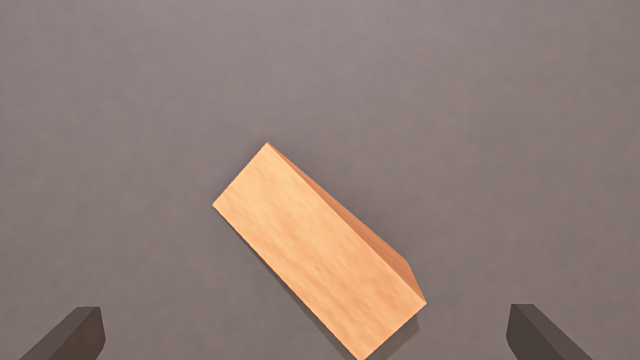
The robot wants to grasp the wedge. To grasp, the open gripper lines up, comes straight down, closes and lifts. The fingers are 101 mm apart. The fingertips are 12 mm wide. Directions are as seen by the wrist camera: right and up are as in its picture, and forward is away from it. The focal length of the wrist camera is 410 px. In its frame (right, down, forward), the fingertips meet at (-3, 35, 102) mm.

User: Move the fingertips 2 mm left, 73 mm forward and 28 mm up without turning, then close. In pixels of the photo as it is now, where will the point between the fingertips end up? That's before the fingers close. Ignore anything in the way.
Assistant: (307, 197)

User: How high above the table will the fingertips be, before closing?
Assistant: 12 mm

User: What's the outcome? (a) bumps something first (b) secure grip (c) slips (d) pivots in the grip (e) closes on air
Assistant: c
